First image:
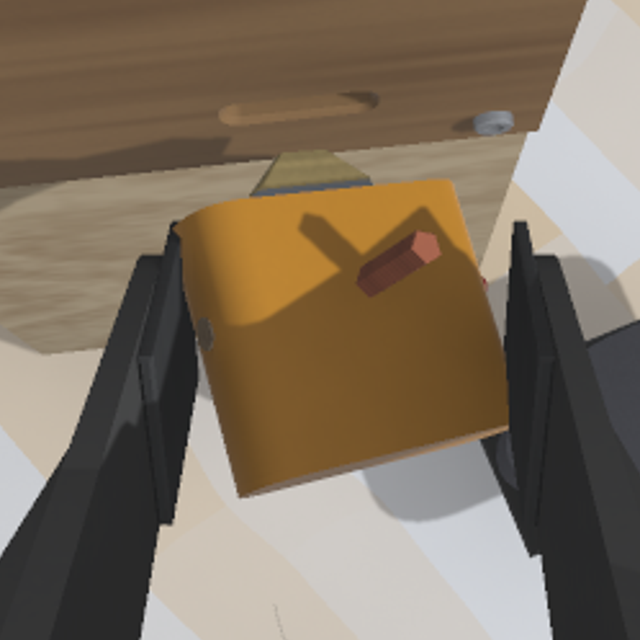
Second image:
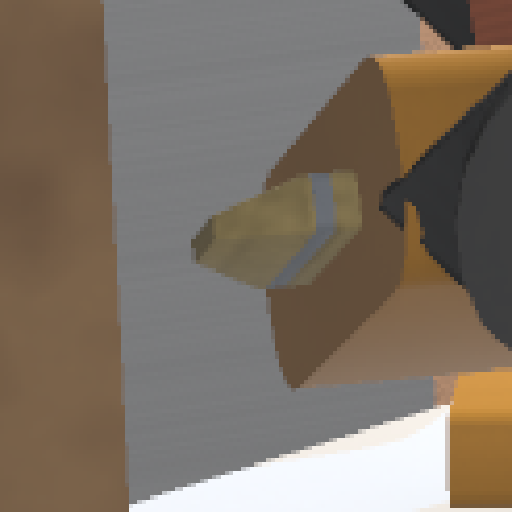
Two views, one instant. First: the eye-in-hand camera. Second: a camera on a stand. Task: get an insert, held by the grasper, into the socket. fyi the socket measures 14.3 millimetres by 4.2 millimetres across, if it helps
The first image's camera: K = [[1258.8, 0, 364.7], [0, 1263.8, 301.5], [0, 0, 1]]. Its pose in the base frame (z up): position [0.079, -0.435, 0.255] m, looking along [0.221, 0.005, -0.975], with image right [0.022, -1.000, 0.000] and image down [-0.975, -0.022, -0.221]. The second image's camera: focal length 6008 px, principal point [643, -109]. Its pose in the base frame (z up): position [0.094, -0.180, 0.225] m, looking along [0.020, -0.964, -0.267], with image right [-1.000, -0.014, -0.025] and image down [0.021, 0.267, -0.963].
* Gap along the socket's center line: 4.9 mm
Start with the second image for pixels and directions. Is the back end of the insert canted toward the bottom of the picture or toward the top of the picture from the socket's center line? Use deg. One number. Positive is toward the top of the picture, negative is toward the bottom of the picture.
1
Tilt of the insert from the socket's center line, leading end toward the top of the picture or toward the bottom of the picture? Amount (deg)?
Down, 1°
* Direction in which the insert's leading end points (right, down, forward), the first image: [-0.27, -0.94, 0.18]
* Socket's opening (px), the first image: [299, 108]
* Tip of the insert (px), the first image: [301, 153]
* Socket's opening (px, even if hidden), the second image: [92, 264]
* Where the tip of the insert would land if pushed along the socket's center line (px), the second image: [91, 246]
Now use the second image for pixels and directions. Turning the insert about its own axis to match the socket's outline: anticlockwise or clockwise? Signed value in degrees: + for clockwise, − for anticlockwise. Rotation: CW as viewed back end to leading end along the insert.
-30
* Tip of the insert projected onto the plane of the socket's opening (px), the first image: [296, 105]
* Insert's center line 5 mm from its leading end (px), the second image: [315, 230]
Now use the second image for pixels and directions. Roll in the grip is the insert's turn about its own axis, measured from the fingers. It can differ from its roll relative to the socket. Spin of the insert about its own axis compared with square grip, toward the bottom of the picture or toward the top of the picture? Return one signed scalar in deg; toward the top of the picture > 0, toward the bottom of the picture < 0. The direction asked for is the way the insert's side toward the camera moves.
31
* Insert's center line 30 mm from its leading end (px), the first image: [388, 458]
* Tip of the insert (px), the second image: [203, 239]
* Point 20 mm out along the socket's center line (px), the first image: [320, 309]
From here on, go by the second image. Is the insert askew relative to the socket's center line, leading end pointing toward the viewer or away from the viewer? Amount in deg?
Toward, 10°
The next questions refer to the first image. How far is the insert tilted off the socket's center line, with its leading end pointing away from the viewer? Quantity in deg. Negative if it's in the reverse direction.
-2
